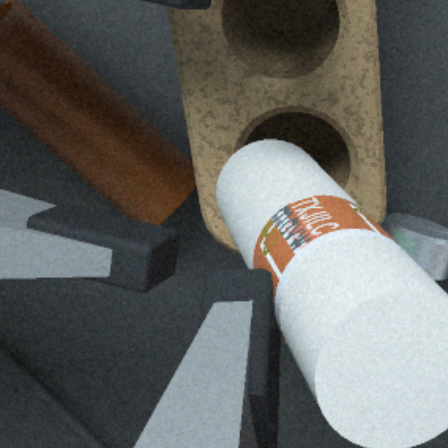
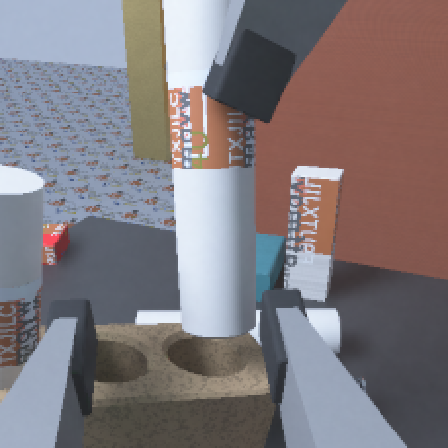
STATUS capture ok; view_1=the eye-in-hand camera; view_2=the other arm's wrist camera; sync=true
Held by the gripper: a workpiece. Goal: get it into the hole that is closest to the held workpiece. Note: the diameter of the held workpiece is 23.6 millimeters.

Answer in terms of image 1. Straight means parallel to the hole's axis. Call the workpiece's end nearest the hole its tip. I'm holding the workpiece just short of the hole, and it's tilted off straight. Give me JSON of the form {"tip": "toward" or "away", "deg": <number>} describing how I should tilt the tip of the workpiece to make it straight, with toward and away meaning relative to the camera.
{"tip": "toward", "deg": 10}
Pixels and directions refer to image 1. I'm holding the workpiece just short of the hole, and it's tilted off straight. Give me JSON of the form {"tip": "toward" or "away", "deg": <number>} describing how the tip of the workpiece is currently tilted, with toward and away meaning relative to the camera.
{"tip": "away", "deg": 10}
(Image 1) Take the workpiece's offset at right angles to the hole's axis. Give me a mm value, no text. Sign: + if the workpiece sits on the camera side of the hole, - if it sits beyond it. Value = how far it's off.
-1.5
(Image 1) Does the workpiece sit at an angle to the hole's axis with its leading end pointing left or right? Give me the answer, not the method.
left
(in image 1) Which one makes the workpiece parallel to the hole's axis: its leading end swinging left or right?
right
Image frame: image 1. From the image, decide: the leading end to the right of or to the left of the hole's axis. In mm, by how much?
5.2 mm left
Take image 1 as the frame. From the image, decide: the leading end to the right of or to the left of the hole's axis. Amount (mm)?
5.2 mm left
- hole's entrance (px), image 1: (296, 167)
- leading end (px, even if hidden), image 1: (270, 192)
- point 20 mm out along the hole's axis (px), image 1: (293, 203)
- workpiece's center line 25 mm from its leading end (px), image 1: (292, 223)
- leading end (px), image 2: (219, 327)
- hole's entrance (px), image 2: (205, 351)
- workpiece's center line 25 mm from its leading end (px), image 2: (216, 249)
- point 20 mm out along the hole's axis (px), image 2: (216, 298)
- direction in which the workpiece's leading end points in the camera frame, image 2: [0.04, 0.94, 0.34]
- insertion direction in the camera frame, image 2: [-0.17, 0.85, 0.51]
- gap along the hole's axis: 12.4 mm
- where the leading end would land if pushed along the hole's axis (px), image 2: (212, 360)
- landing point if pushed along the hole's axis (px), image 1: (272, 170)
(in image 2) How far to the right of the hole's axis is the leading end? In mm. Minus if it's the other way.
2.7
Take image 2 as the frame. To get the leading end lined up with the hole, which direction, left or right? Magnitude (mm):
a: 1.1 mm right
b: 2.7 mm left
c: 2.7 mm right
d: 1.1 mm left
b
